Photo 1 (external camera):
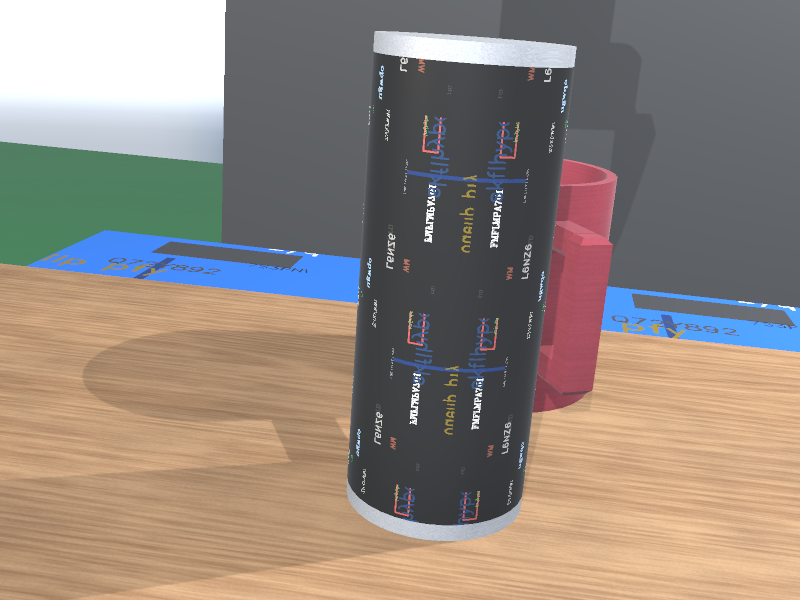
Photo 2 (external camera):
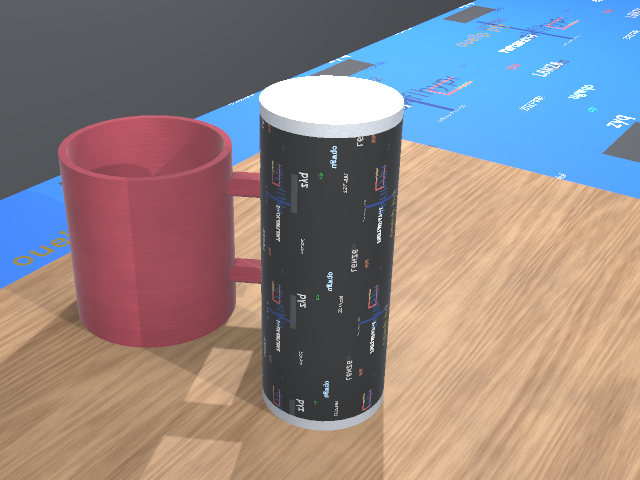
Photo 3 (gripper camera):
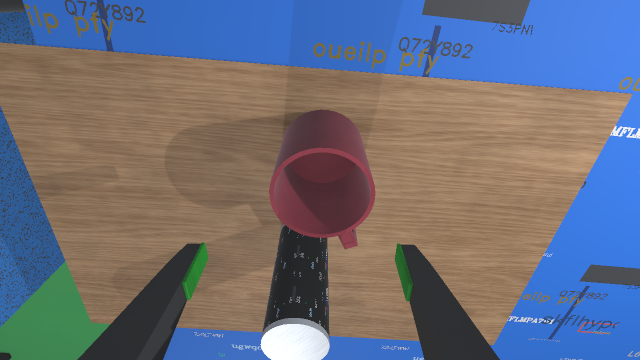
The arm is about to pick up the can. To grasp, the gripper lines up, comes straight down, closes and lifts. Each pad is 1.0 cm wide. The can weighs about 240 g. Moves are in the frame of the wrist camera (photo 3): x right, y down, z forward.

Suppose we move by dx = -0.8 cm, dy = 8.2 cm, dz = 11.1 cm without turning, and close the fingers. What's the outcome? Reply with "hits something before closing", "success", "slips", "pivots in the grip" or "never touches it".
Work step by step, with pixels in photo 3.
Open fingertips: (243, 320) and (354, 321)
Their height above the table: 11.2 cm
Way in: clear.
The fingers overlap it by 2.2 cm from their tips.
Width at the pads: 5.2 cm
Once gripped, the pads press on it head-on.
Weight: about 240 g
Center of mass: (300, 279), 0.0 cm horizontally from the middle of where it's gripped
The pads can hold that.
Answer: success
